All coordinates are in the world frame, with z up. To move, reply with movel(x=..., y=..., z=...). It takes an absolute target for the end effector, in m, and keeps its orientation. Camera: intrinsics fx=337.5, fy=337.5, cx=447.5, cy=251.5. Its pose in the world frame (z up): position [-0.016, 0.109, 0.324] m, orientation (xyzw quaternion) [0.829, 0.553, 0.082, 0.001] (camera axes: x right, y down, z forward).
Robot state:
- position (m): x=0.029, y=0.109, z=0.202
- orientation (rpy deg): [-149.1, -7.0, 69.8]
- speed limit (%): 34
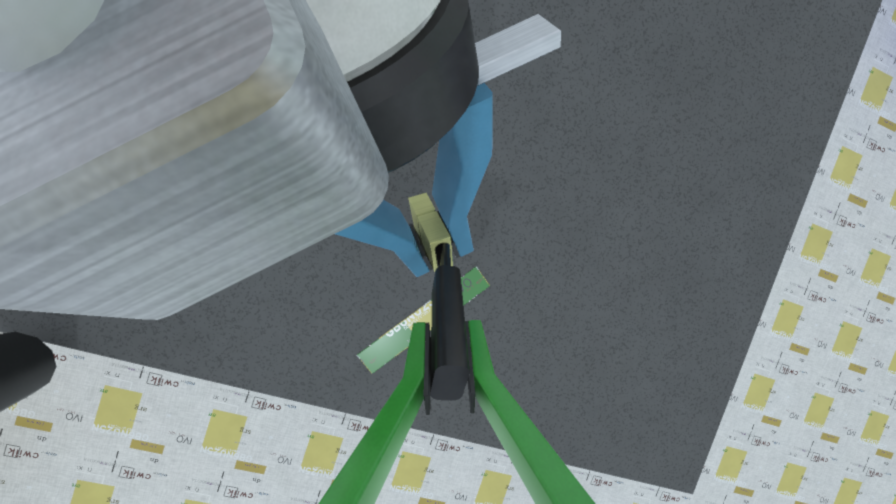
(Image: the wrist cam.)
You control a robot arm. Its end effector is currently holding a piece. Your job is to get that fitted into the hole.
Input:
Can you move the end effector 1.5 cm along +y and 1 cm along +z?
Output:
movel(x=0.029, y=0.124, z=0.212)

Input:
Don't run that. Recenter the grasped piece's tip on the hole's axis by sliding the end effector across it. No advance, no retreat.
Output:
movel(x=0.033, y=0.108, z=0.198)
